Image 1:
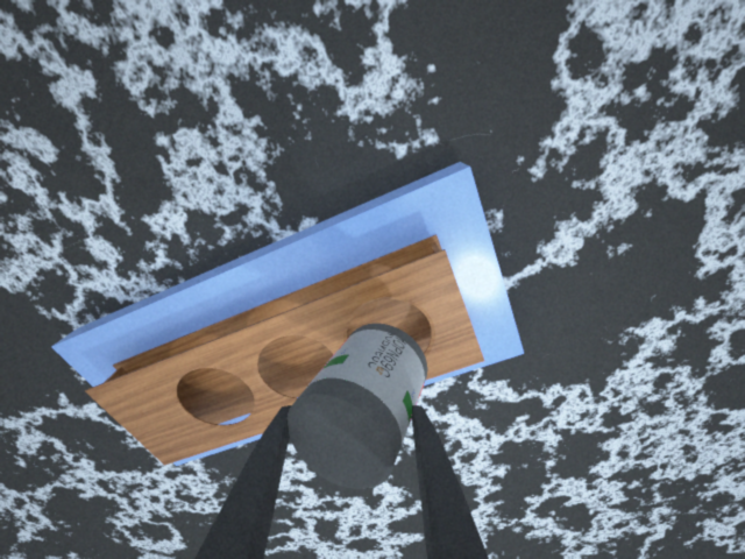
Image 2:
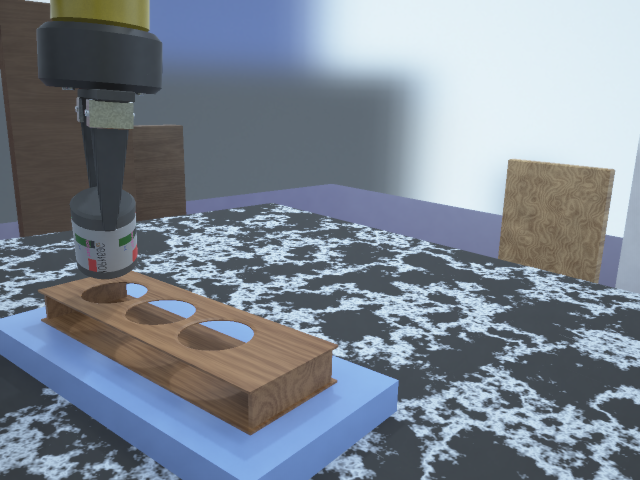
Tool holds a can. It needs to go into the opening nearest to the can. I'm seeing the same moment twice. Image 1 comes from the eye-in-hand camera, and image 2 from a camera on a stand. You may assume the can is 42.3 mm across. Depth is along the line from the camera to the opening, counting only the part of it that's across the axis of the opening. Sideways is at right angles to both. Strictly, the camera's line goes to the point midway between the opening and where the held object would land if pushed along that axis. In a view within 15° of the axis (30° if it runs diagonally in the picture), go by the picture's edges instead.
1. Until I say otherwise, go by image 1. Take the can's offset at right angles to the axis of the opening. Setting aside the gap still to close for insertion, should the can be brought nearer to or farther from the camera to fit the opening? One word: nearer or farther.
farther
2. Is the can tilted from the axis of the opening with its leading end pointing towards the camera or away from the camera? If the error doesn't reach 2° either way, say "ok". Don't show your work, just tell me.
Away
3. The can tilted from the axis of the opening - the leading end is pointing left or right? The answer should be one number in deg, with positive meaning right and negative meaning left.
21
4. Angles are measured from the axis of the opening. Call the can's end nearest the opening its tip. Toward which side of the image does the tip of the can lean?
Right
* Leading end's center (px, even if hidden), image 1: (386, 359)
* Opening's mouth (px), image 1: (389, 337)
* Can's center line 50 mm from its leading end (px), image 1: (340, 437)
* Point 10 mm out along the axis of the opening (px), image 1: (390, 348)
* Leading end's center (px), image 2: (107, 262)
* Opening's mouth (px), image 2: (114, 291)
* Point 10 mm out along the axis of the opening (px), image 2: (113, 278)
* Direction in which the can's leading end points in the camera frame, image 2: [-0.15, 0.81, 0.57]
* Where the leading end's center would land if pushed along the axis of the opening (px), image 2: (110, 293)
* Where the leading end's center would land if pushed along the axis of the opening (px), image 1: (384, 331)
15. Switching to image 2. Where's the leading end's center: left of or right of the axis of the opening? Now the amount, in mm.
Left, 3.3 mm
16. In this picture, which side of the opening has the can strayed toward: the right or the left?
It has strayed toward the left.
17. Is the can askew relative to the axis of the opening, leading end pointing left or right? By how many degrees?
0°
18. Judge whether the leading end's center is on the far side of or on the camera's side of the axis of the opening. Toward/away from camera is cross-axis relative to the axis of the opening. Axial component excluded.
Camera's side
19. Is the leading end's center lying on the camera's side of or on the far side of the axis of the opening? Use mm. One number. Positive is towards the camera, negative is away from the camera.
3.2
